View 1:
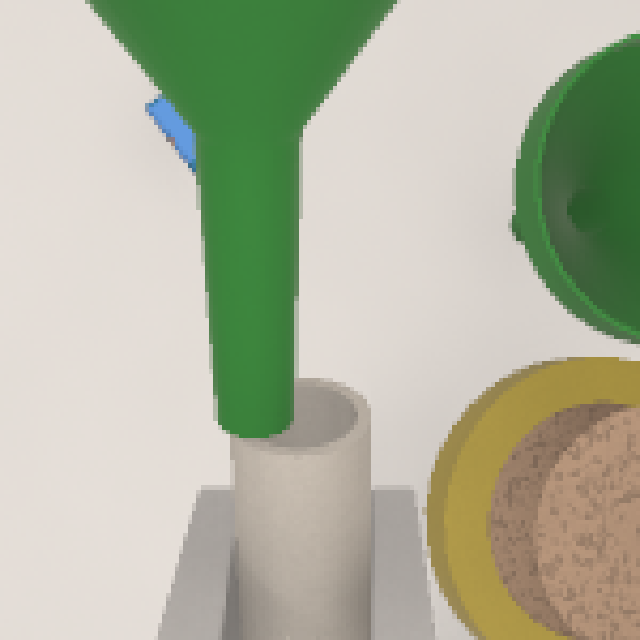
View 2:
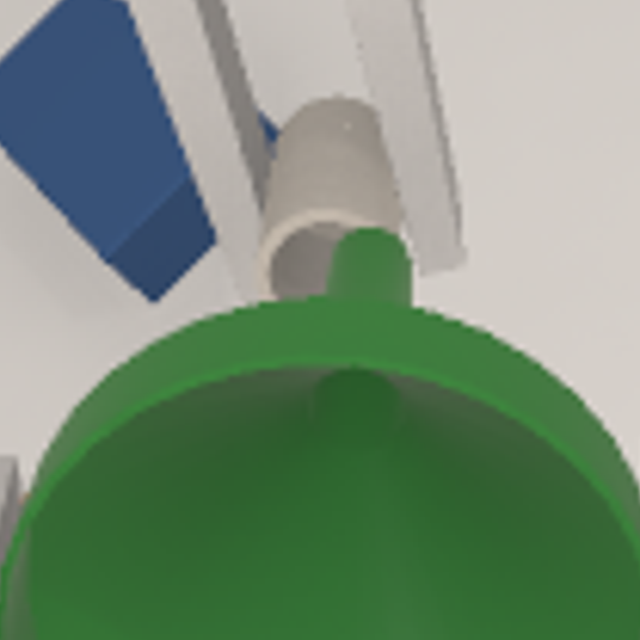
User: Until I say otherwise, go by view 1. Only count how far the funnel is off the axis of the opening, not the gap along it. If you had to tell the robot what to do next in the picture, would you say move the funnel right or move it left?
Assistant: I'd say move it right.
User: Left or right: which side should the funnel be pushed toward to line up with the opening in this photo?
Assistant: right
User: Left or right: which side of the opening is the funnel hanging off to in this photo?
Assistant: left
